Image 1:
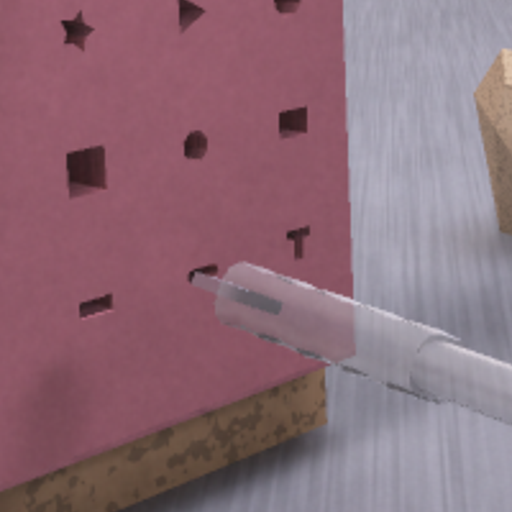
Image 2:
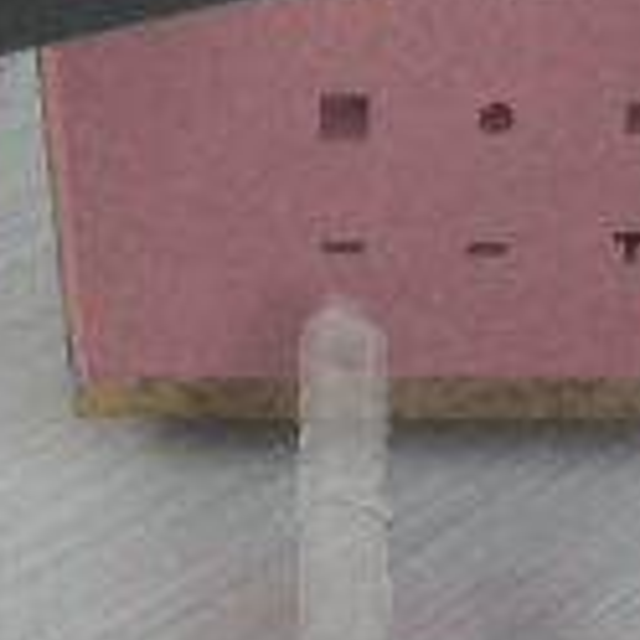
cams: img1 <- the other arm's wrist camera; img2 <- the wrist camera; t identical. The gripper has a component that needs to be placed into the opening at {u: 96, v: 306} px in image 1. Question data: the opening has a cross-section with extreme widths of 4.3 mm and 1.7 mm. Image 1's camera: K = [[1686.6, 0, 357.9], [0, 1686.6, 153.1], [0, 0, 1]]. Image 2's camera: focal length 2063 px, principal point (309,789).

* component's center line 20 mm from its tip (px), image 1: (344,333)
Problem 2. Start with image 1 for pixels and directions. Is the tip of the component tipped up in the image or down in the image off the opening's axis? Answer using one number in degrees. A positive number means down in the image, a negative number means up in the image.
-3
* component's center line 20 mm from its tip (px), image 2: (344,436)
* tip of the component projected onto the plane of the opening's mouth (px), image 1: (90,249)
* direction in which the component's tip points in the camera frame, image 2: [0.00, -0.78, 0.62]
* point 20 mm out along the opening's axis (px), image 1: (214,344)
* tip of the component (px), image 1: (206,281)
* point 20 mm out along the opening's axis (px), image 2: (345,359)
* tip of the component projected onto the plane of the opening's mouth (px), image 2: (340,194)
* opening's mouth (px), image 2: (342,249)
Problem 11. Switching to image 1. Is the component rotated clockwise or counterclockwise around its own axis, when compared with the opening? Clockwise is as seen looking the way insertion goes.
clockwise
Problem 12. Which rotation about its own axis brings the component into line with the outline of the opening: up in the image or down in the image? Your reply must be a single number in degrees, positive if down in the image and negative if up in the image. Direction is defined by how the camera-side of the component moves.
26
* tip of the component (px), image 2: (342,301)
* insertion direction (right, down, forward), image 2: [0.00, -0.74, 0.67]
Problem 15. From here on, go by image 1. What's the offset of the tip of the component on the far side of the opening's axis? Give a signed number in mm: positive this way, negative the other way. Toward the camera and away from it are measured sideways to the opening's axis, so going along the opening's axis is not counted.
-3.3
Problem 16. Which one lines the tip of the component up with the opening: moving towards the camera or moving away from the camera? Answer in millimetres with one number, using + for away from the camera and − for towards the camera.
3.3
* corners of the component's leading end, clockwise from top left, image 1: (194,271), (221,279), (217,292), (190,284)
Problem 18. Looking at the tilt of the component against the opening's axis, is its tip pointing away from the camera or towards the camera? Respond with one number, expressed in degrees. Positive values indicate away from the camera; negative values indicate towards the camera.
-1
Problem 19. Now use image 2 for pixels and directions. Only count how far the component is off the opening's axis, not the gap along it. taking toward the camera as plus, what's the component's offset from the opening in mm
+6.7 mm
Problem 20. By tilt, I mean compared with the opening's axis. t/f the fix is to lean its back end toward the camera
true
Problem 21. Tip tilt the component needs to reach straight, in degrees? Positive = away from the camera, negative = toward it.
+4°
